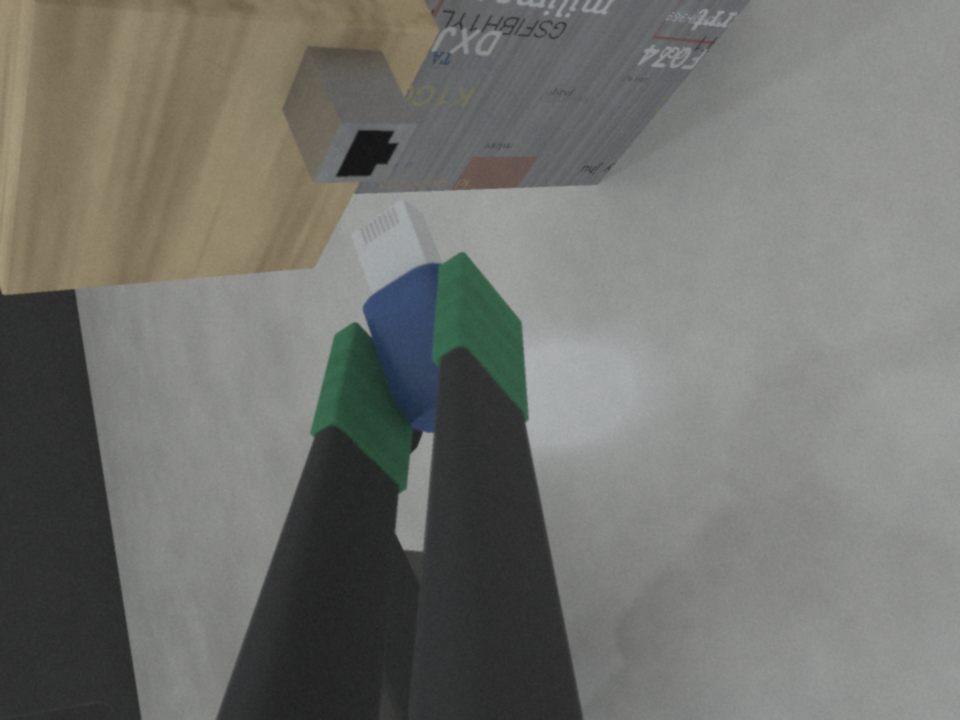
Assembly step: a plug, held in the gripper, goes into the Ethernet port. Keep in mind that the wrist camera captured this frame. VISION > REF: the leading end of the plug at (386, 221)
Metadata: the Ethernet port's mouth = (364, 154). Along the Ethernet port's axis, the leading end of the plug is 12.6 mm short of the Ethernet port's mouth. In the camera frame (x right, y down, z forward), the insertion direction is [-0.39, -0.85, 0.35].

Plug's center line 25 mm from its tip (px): (430, 341)
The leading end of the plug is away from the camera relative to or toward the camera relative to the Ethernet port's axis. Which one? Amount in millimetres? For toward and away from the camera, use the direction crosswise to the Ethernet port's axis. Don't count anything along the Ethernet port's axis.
Away, 3.2 mm
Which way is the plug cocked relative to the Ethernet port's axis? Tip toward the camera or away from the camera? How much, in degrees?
Away, 2.6°
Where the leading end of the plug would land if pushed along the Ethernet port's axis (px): (361, 166)
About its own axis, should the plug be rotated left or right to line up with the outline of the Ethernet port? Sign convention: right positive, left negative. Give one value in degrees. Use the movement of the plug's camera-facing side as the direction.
-32.3
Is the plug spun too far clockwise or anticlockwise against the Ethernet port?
clockwise
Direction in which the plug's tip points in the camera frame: [-0.34, -0.86, 0.39]
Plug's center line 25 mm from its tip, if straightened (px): (439, 340)
